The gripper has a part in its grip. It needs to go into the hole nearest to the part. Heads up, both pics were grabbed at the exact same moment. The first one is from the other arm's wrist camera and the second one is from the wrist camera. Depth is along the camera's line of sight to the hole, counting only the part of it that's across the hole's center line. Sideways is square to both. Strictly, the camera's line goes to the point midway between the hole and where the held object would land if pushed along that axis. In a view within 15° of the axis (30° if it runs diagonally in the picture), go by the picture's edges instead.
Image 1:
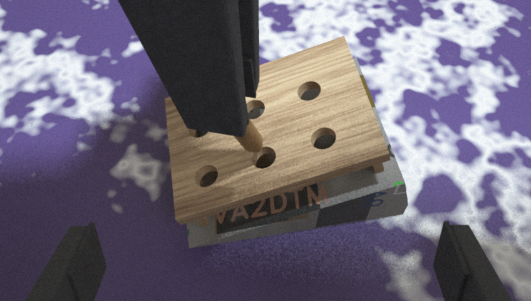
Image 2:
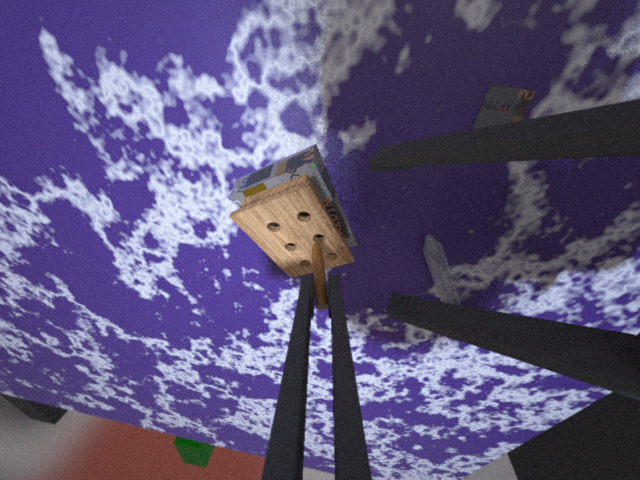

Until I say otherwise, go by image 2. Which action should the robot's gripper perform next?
Swing the part's tail end 5.2 degrees left, pivoting on its tip. Shift the part 1.5 mm right and 1.7 mm toward the camera. Then guide it straight in.
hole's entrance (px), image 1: (263, 157)
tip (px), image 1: (256, 147)
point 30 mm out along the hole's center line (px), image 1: (232, 104)
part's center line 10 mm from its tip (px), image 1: (246, 133)
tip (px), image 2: (316, 244)
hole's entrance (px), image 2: (318, 238)
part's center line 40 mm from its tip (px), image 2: (321, 304)
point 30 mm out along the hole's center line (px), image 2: (318, 279)
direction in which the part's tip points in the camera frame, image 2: [-0.08, -0.75, 0.66]
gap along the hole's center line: 3.8 mm
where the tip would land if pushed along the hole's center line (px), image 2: (316, 240)
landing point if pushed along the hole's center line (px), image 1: (260, 153)
